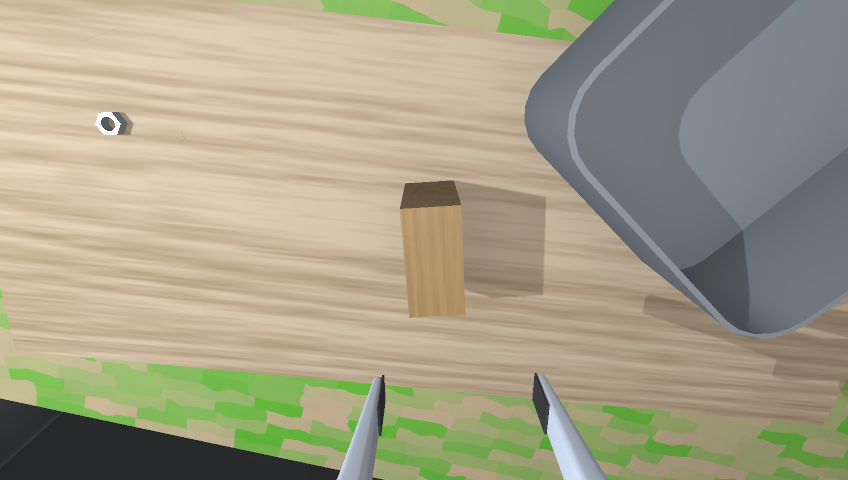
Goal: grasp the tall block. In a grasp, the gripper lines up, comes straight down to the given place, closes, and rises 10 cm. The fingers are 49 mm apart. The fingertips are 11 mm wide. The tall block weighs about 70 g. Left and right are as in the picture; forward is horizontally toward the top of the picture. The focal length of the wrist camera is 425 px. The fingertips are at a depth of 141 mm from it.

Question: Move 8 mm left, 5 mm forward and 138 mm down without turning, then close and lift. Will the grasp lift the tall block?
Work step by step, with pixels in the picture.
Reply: Open fingertips: (392, 235) and (469, 234)
Their height above the table: 11 mm
Way in: clear.
The fingers overlap it by 49 mm from their tips.
Width at the pads: 30 mm
Once gripped, the pads press on it head-on.
Weight: about 70 g
Center of mass: (433, 244), 1 mm horizontally from the middle of where it's gripped
The pads can hold that.
Answer: Yes
